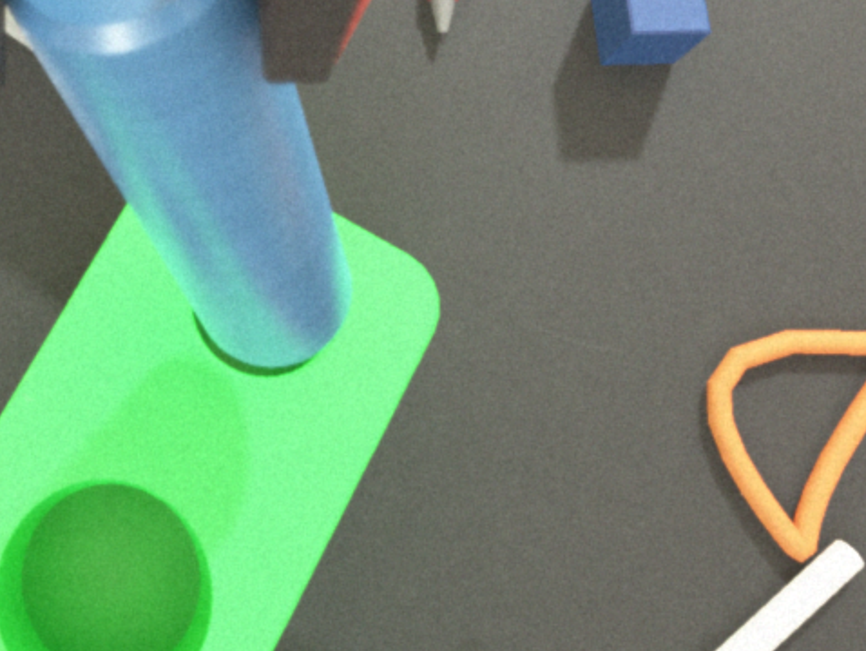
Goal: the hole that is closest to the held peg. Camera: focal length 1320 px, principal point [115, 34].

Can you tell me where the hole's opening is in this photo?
[264, 302]
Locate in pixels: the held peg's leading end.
[274, 293]
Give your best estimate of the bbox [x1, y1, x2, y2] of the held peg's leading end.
[210, 231, 340, 358]
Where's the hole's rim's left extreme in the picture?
[191, 302]
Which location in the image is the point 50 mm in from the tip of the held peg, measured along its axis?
[222, 176]
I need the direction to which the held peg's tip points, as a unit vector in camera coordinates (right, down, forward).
[0.25, 0.50, 0.83]
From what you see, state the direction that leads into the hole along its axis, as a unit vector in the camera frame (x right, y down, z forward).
[0.02, 0.33, 0.94]
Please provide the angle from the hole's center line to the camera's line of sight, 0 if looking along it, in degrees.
10°
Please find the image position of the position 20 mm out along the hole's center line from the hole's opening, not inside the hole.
[274, 285]
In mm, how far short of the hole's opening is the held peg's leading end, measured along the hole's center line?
Hard to tell from nearly end-on: roughly 13 to 39 mm. A side view would help.
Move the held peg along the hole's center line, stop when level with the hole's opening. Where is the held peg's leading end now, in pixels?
[265, 308]
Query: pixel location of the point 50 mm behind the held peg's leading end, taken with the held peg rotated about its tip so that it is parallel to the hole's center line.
[308, 239]
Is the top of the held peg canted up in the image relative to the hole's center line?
yes
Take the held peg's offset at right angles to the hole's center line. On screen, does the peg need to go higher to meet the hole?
Yes
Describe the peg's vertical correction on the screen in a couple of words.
Move it up
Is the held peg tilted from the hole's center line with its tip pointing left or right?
right
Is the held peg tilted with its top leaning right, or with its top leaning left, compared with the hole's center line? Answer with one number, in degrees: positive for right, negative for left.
-13
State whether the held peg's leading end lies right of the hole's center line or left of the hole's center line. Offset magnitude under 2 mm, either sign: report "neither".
neither
